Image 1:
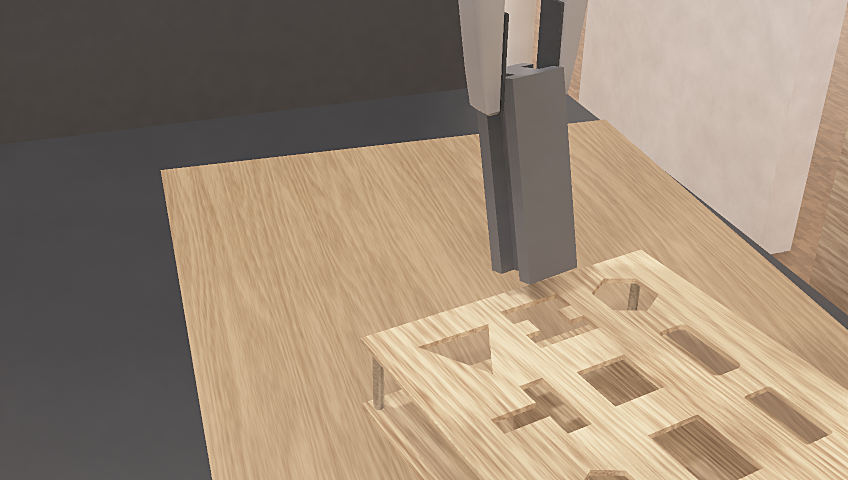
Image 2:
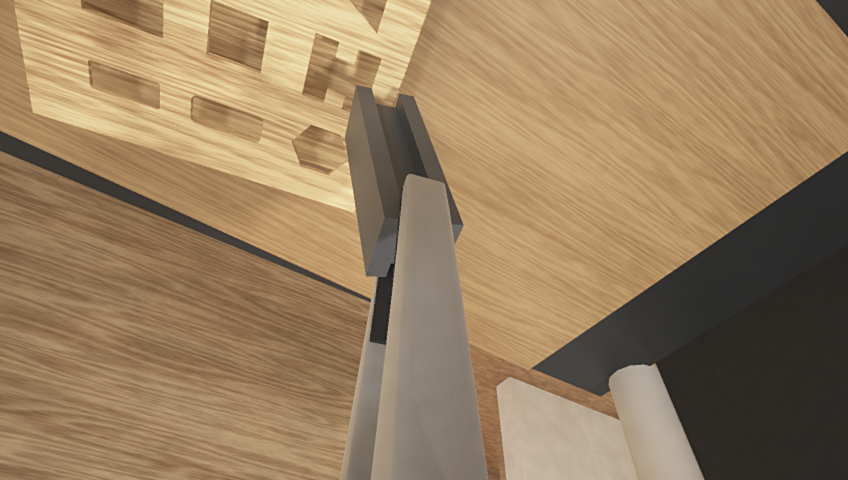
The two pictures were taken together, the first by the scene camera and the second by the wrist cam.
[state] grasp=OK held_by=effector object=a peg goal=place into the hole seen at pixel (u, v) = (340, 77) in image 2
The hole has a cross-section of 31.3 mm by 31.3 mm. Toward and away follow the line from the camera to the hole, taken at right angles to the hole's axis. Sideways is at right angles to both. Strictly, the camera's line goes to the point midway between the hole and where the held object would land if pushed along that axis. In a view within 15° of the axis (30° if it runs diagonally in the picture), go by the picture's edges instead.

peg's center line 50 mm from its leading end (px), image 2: (395, 180)
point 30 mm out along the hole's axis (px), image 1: (554, 261)
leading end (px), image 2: (378, 117)

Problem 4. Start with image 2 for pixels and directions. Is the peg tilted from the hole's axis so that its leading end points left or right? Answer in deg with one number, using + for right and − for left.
-13

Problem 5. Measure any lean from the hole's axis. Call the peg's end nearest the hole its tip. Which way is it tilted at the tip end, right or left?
left
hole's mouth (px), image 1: (549, 319)

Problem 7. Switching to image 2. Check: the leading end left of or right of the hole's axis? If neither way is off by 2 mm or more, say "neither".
right

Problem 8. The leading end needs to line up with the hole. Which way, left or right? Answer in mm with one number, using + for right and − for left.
-22.4
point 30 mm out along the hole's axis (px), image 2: (329, 103)
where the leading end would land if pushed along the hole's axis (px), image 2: (380, 106)
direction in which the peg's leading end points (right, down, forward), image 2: [-0.20, -0.69, 0.69]
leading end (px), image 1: (534, 268)
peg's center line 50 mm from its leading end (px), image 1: (525, 162)

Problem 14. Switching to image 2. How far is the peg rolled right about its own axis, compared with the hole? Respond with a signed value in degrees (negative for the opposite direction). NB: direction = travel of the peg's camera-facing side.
-4

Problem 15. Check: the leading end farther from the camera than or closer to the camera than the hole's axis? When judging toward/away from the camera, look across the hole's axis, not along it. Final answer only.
farther
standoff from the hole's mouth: 12.2 mm
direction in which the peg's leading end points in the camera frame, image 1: [0.11, 0.94, 0.32]
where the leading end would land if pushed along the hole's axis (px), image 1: (532, 291)

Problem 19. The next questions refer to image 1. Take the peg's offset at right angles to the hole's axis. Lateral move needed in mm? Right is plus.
8.5 mm

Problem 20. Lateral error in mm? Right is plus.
-8.5 mm
